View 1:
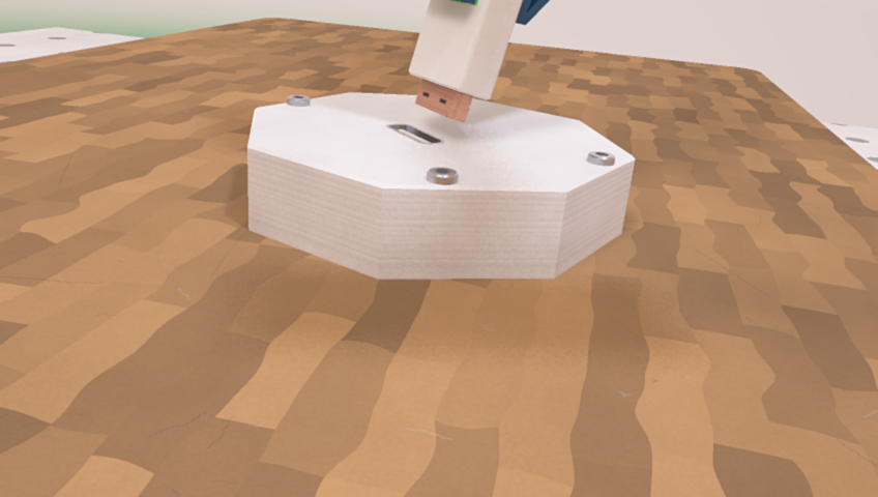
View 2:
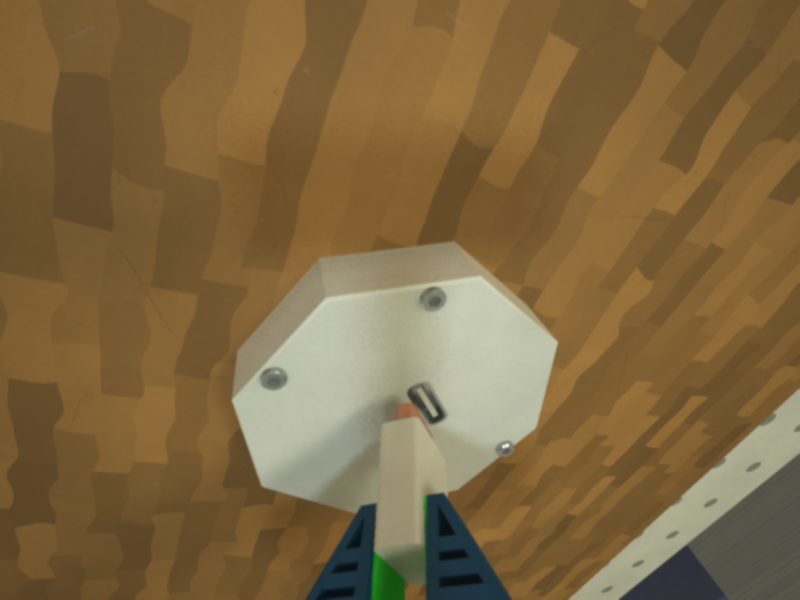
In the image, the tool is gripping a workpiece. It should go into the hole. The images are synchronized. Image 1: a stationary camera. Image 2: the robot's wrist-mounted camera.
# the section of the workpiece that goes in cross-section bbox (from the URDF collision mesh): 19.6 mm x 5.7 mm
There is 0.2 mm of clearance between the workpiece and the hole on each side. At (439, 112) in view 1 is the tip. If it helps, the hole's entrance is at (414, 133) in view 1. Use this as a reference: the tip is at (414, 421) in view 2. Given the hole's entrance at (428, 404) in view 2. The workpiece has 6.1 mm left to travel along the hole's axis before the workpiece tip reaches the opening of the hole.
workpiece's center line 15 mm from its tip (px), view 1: (456, 57)
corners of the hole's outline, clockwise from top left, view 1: (386, 125), (405, 124), (444, 142), (424, 143)
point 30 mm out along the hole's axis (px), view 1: (422, 17)
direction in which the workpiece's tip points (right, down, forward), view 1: [-0.30, 0.93, 0.22]
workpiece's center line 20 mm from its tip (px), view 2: (415, 486)
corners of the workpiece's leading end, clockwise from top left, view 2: (394, 405), (412, 401), (433, 436), (416, 440)
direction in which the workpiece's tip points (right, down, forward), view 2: [0.02, -0.65, 0.76]
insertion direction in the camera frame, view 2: [-0.23, -0.55, 0.80]
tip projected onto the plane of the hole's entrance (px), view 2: (409, 406)
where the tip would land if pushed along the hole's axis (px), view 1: (437, 135)
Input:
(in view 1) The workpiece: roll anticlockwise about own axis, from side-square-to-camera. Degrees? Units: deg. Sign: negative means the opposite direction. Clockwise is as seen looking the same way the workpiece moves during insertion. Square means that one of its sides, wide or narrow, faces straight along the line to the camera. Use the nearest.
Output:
34.1
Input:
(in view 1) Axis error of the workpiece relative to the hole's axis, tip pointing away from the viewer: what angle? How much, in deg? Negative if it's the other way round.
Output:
-8.6
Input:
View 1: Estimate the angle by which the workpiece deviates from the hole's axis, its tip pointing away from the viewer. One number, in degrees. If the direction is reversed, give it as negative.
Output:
-8.6
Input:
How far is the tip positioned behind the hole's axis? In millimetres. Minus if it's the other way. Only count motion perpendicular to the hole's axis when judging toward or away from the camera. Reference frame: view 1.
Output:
0.3
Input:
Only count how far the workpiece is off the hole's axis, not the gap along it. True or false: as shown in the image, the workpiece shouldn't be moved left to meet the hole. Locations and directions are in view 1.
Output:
False
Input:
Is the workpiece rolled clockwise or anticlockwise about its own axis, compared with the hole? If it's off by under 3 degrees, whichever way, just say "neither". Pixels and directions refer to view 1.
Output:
neither
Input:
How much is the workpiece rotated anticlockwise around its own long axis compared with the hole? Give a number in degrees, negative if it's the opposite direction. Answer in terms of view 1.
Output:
-1.4
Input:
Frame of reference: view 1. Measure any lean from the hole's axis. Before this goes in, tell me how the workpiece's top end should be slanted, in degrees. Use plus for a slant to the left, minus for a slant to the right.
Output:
+13.2°
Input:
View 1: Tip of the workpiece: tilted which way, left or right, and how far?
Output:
13.2° to the left
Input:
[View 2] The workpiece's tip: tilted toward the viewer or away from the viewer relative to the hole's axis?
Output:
toward
